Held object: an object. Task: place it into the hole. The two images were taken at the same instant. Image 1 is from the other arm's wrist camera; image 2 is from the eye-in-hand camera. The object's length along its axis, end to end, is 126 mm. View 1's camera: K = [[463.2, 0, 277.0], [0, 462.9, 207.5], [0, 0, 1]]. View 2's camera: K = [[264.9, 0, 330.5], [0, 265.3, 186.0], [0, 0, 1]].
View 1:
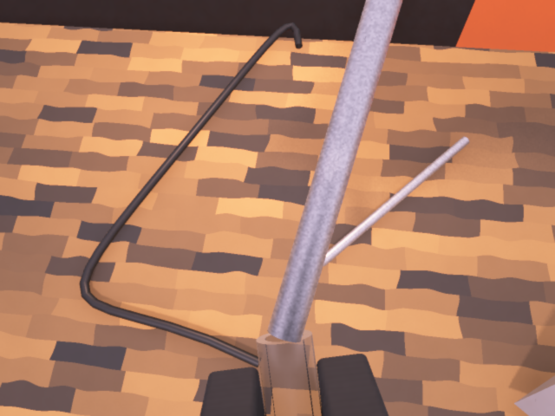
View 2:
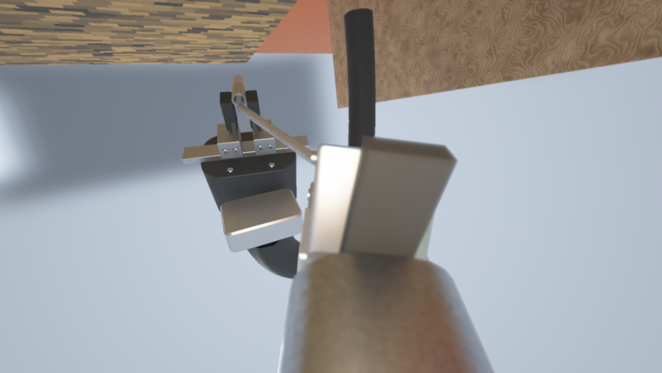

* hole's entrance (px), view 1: [284, 336]
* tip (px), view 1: [284, 335]
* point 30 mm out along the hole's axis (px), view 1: [262, 166]
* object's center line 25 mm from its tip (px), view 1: [327, 189]
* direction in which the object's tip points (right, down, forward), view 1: [-0.29, 0.96, 0.00]
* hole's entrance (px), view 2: [238, 99]
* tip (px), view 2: [240, 107]
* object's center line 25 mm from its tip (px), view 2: [256, 119]
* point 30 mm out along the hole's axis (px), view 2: [238, 115]
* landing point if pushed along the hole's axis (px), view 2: [240, 106]
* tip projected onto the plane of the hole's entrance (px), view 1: [285, 343]
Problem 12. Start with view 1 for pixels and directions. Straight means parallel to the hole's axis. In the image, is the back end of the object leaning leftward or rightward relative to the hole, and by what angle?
Rightward, 24°
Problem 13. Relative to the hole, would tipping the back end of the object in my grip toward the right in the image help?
No
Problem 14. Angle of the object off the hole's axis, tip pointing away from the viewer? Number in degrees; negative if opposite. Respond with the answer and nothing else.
3
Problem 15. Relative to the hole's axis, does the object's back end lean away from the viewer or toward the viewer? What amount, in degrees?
toward, 3°
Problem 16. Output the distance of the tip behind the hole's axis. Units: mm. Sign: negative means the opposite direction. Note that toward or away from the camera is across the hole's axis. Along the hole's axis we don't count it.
-4.9
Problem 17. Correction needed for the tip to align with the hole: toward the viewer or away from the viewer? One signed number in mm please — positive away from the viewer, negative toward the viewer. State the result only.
4.9
